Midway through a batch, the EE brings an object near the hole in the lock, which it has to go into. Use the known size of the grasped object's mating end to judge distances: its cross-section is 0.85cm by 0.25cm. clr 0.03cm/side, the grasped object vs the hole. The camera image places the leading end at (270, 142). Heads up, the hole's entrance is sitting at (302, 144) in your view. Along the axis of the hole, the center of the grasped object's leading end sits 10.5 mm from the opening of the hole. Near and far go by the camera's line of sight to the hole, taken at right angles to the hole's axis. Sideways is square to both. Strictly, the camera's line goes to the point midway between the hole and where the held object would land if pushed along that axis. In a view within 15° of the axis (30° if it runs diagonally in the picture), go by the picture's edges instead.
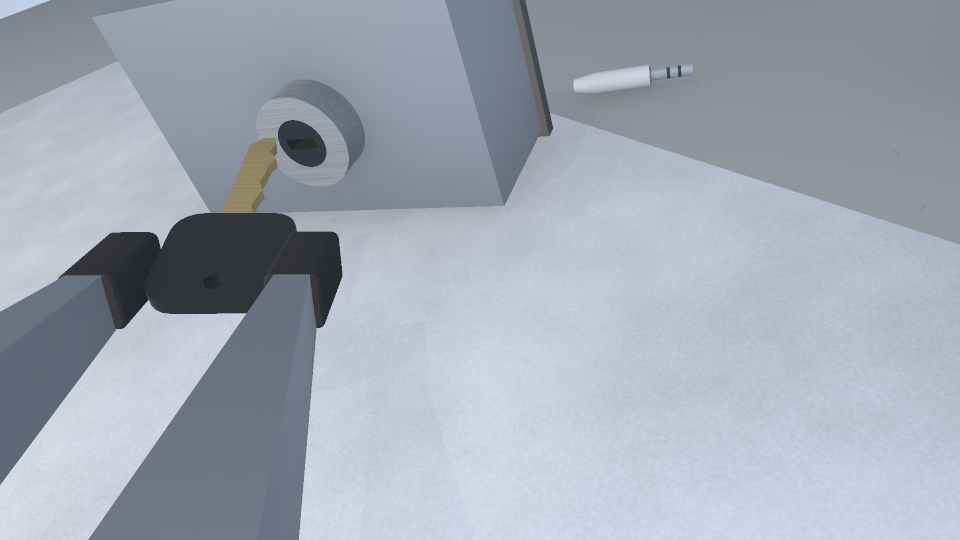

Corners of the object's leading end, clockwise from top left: (264, 137), (274, 137), (276, 146), (266, 146)
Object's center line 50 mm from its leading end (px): (217, 280)
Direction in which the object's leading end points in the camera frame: [-0.01, -0.69, 0.72]
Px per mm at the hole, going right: 3.9
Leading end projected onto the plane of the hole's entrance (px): (291, 121)
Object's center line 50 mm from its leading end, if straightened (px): (141, 270)
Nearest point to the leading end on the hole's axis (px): (282, 165)

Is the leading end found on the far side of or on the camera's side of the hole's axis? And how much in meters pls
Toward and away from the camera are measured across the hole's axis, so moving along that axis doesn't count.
Camera's side, 0.0035 m

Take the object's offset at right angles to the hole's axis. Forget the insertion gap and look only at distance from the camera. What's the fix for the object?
Move it away from the camera.

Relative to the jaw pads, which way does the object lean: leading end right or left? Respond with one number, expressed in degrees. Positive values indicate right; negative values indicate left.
0

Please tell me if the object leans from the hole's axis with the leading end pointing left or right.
Left

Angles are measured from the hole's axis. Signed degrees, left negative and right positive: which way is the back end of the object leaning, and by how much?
+14°

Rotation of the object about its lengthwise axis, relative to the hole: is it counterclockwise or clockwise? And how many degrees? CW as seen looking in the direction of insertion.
Clockwise, 16 deg

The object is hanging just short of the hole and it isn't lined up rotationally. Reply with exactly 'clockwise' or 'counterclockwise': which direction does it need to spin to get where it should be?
counterclockwise
